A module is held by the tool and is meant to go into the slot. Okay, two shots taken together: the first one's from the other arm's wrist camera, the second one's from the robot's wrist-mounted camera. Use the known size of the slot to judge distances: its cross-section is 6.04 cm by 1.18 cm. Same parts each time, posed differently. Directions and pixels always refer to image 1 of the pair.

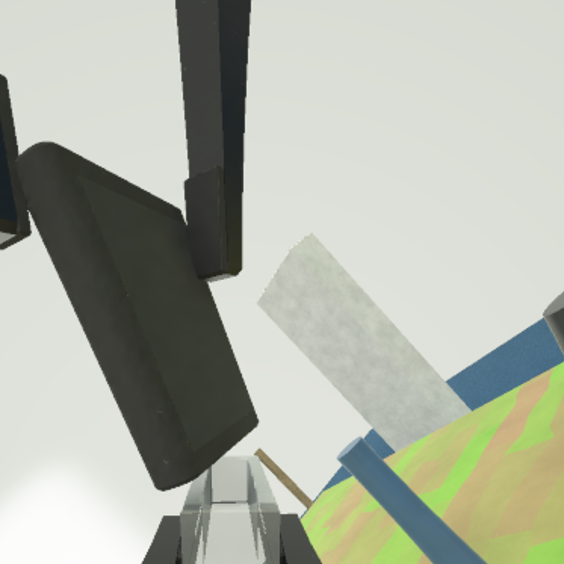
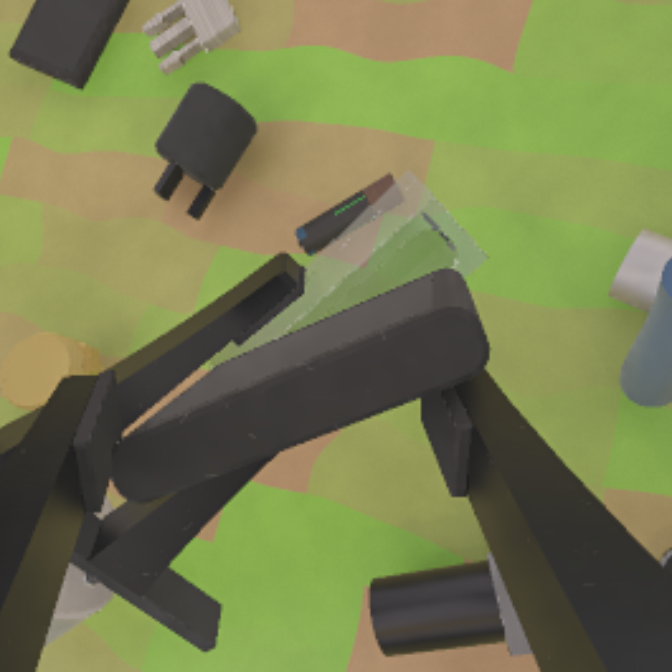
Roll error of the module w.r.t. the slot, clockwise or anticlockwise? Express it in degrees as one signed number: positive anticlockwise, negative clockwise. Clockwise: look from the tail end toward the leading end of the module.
-18
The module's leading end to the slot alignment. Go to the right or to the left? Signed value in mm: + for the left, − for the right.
-2.8
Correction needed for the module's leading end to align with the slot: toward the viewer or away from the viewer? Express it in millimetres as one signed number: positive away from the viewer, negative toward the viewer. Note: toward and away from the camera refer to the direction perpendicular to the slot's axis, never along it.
0.7
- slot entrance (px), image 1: [229, 475]

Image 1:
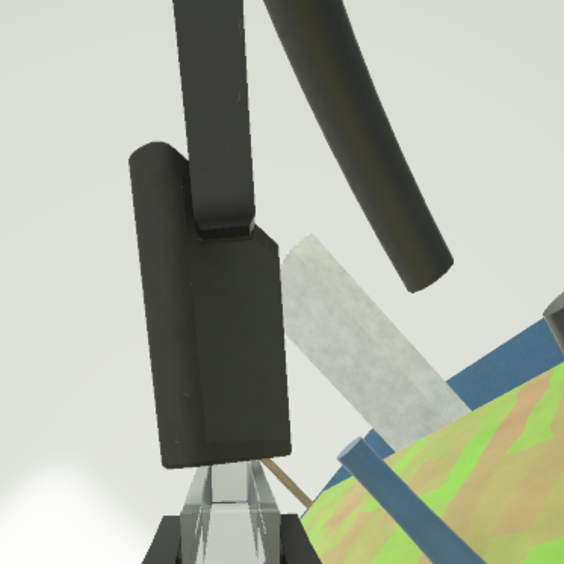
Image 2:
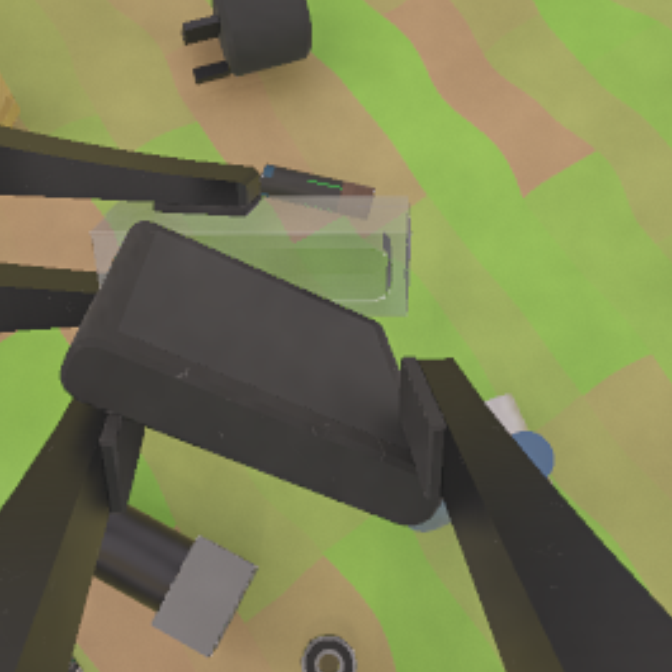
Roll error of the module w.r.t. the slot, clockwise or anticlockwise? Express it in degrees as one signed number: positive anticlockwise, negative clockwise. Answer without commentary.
-28
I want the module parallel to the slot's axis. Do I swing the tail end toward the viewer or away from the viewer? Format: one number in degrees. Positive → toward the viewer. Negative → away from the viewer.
8
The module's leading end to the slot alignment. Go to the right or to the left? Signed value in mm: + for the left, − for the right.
2.5
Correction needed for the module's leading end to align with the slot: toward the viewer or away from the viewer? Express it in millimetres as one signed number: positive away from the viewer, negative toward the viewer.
-2.3
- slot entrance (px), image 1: [229, 475]
